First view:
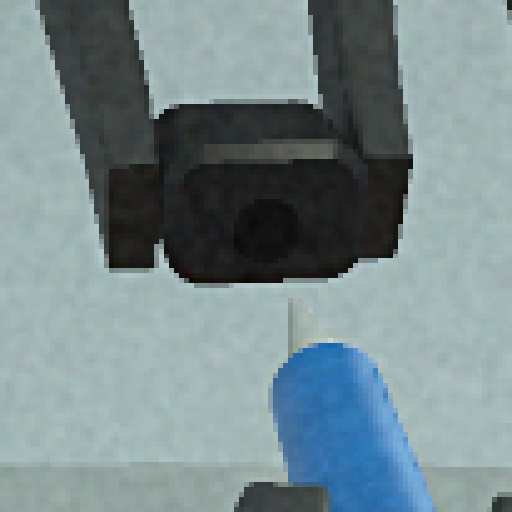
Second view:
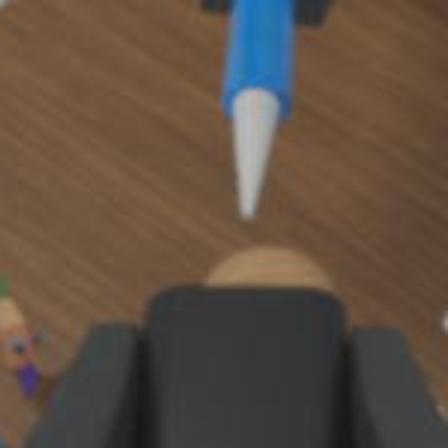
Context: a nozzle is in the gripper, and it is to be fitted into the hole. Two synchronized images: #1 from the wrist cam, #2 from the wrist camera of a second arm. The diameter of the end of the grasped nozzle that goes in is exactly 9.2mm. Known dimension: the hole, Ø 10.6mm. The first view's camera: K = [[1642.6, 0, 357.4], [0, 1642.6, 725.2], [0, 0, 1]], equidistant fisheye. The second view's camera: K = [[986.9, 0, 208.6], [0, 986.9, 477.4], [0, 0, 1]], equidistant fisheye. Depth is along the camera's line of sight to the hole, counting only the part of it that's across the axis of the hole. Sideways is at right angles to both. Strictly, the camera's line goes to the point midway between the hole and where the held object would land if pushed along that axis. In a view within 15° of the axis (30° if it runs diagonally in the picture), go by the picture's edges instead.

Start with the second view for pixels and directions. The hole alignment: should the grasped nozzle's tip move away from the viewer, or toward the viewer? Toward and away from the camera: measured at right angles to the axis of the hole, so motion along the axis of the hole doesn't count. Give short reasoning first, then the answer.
The second view: tip at (247,216), hole at (245,329)
The first view: tip at (296,302), hole at (267,231)
Let g be the gap along the axis, d the offset away from the second view's camera, and s the offset to the right in the second view
s ≈ 0.0 mm
In the second view it looks 20.4 mm out along the axis: 0.79 g - 0.61 d = 20.4
In the first view it looks 10.4 mm out along the axis: 0.31 g + 0.85 d - 0.42 s = 10.4
Solving: g = 27.5 mm, d = 2.2 mm
So: Toward
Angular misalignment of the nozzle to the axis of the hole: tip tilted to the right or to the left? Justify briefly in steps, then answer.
Tip at (247,216)
50 mm back along its center line: (259,55)
If it were straight, that would be at (248,52)
The difference has a component of 11.6 px to the right
At about 4.72 px/mm, that's 11.6 / 4.72 = 2.5 mm
Its back end leans asin(2.5 / 50) = 3° that way, so its tip points to the left
So: Left
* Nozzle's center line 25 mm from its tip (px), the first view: (318,370)
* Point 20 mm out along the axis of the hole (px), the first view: (287,270)
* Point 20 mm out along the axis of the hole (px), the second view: (246,238)
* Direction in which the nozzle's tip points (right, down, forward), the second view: [-0.08, 0.86, -0.50]
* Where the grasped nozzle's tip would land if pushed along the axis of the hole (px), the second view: (246,338)
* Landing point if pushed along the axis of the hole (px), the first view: (266,245)
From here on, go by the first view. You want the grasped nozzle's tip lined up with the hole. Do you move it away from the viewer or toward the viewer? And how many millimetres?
1.9 mm toward
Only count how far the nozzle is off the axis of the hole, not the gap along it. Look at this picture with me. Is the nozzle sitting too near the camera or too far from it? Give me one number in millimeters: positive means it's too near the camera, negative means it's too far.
-1.9 mm
